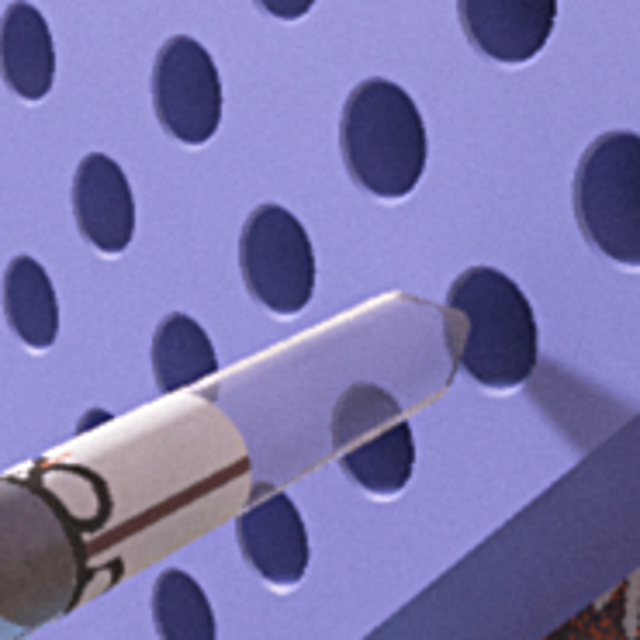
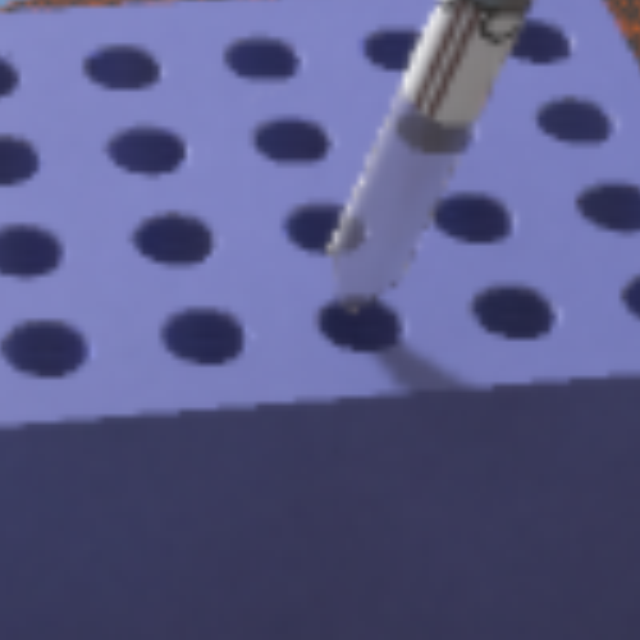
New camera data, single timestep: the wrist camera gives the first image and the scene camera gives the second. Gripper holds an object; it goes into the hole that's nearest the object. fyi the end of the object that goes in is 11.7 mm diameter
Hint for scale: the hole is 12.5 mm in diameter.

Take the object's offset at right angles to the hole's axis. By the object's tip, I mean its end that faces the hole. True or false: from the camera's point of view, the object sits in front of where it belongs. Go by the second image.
False
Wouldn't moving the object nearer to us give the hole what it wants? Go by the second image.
Yes
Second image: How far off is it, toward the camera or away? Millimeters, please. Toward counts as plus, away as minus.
-2 mm
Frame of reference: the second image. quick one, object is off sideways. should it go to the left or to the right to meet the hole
to the right
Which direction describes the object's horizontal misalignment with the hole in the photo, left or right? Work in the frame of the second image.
Left
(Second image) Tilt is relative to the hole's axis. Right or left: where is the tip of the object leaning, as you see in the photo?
left
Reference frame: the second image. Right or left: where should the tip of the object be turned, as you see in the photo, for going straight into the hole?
right
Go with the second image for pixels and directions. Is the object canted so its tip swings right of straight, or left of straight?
Left
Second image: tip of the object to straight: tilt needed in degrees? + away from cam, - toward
-9.1°
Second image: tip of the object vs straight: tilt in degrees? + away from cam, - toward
+9.1°
